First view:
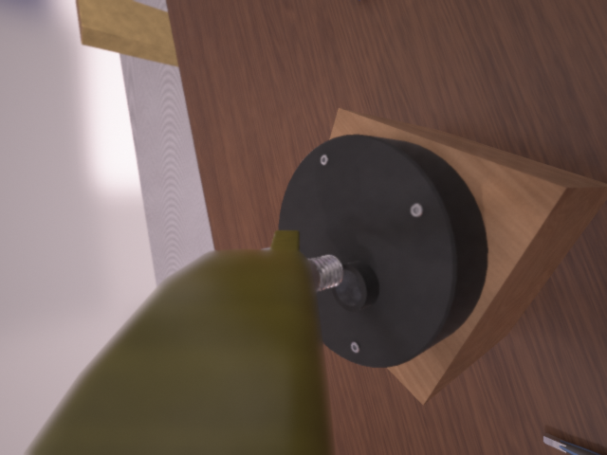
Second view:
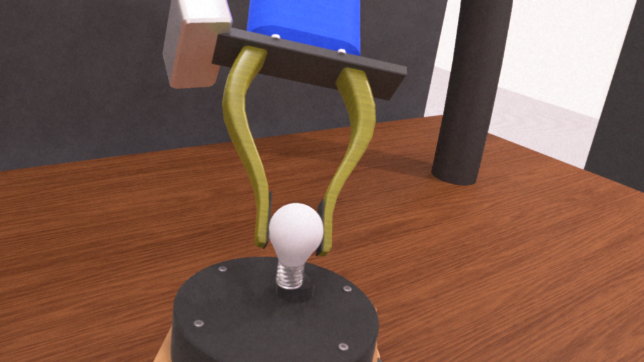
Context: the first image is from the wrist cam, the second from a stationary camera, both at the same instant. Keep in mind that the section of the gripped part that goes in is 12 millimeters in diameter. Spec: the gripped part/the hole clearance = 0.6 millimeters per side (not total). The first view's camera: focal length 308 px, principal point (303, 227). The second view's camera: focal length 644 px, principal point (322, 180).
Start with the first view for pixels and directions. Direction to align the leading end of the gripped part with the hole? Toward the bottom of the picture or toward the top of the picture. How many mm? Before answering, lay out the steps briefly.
Leading end at (332, 270), hole at (347, 287)
Gap along the axis ≈ 1.9 mm
Pushed straight in, it lands at (336, 269)
Its miss has a component of 20.7 px toward the top of the picture
Scale that way ≈ 2.74 px/mm
Offset = 20.7 / 2.74 = 7.6 mm
Final answer: 7.6 mm down
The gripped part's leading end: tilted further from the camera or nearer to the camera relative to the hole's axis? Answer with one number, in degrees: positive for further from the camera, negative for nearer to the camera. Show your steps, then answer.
If it were straight, the gripped part would be seen about 47° from end-on
It's seen about 47° from end-on
Its tail end leans 47 - 47 = 0°
Final answer: 0
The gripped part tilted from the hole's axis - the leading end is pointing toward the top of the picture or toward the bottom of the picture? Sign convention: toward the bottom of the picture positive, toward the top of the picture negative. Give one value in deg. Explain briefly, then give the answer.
Leading end at (332, 270)
10 mm back along its center line: (312, 275)
If it were straight, that would be at (312, 275)
The difference has a component of 0.0 px toward the top of the picture
At about 2.86 px/mm, that's 0.0 / 2.86 = 0.0 mm
Its tail end leans asin(0.0 / 10) = 0° that way
Final answer: 0
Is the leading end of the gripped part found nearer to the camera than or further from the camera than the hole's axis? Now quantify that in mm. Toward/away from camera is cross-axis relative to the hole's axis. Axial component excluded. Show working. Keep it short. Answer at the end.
The first view: leading end at (332, 270), hole at (347, 287)
The second view: leading end at (288, 282), hole at (296, 278)
Let g be the gap along the axis, d the offset away from the first view's camera, and s the offset downward in the first view
s ≈ -7.5 mm
In the first view it looks 3.3 mm out along the axis: 0.72 g + 0.7 d + 0.03 s = 3.3
In the second view it looks -2.2 mm out along the axis: 0.86 g - 0.36 d + 0.36 s = -2.2
Solving: g = 1.9 mm, d = 3.1 mm
Final answer: 3.1 mm further
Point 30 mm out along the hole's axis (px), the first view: (279, 308)
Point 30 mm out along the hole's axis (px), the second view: (304, 220)
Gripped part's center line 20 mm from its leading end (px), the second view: (294, 243)
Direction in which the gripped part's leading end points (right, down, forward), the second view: [-0.14, 0.92, 0.37]
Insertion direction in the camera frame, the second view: [-0.14, 0.92, 0.37]
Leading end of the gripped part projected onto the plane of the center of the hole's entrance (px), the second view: (288, 286)
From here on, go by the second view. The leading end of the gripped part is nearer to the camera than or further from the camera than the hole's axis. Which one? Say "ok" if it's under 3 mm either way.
Nearer
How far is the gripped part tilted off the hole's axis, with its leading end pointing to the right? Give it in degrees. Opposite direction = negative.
0
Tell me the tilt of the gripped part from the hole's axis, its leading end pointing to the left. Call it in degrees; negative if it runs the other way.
0
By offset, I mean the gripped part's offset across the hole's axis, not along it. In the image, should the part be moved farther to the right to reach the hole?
Yes
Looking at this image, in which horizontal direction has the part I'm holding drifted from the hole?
To the left.
